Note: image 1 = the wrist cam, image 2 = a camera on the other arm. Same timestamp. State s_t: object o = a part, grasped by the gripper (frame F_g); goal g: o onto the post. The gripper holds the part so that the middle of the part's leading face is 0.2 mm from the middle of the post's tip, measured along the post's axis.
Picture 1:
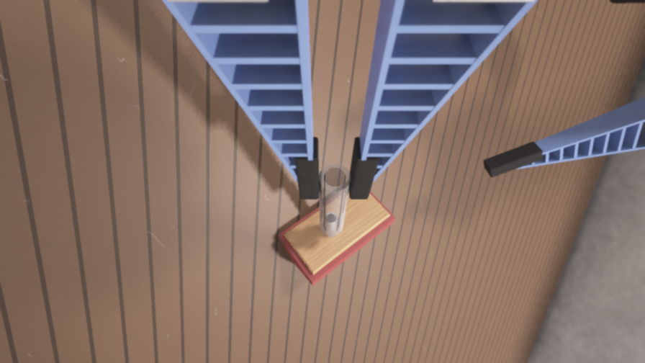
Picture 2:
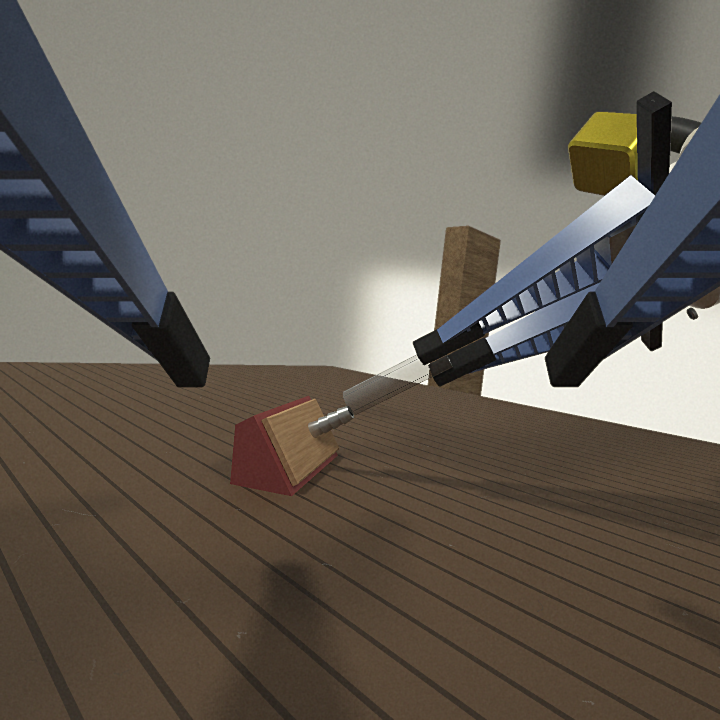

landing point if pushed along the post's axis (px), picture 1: (331, 225)
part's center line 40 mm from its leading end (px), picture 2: (425, 365)
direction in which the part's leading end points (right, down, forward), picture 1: [0.00, 0.49, 0.87]
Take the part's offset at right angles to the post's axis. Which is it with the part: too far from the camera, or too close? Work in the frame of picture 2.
Too far from the camera, 2.8 mm.
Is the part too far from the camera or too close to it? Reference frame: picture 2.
Too far from the camera, by 2.8 mm.
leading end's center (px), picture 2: (349, 403)
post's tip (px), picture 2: (350, 412)
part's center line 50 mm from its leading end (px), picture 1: (334, 177)
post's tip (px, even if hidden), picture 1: (331, 217)
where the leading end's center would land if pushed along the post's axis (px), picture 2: (348, 403)
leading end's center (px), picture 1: (331, 225)
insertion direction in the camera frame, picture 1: [0.00, 0.50, 0.86]
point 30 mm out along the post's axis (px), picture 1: (332, 190)
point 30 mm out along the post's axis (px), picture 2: (408, 384)
